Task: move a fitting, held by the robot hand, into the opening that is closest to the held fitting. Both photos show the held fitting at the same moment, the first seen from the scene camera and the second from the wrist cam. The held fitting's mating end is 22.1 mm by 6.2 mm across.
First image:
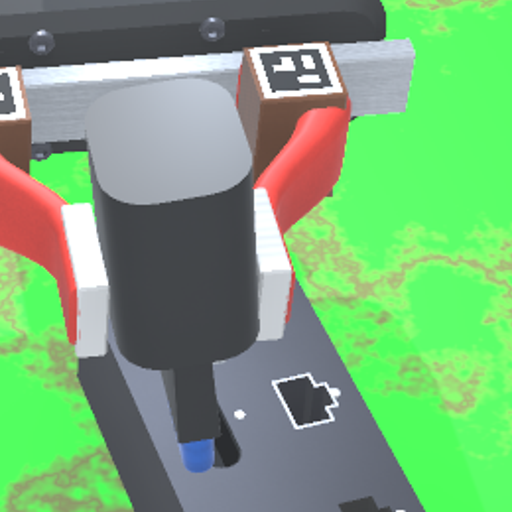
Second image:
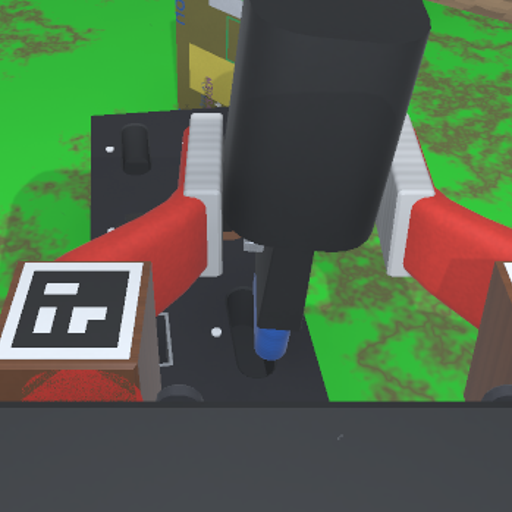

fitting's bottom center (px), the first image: [191, 433]
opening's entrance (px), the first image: [207, 423]
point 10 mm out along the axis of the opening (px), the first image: [209, 388]
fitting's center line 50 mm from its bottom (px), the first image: [175, 244]
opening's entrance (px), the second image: [249, 329]
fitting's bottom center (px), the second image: [268, 317]
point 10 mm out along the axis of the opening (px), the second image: [251, 293]
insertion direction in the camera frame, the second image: [-0.02, 0.84, 0.53]
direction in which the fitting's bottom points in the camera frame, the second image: [-0.11, 0.82, 0.56]
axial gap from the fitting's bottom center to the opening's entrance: 0.7 mm
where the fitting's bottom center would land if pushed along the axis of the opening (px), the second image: [268, 319]
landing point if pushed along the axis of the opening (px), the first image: [190, 435]
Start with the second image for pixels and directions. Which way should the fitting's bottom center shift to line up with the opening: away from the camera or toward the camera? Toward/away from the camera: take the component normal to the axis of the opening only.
toward
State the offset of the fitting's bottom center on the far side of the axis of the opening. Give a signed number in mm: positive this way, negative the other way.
2.9
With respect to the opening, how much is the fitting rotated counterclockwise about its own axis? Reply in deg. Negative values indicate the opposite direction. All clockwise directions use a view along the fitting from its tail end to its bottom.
-9
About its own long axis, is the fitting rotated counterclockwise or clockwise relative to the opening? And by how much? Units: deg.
clockwise, 9 degrees
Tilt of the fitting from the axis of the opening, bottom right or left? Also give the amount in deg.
left, 6 degrees
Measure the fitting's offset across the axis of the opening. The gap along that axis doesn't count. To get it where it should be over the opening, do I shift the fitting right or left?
left
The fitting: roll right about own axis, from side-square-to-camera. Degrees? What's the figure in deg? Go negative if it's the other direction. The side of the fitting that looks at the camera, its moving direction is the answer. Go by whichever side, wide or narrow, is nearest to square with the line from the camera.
11
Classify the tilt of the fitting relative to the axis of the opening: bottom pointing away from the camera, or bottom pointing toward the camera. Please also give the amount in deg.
away, 1 degree
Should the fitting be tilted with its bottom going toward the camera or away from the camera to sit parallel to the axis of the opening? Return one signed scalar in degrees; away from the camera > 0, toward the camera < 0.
-1
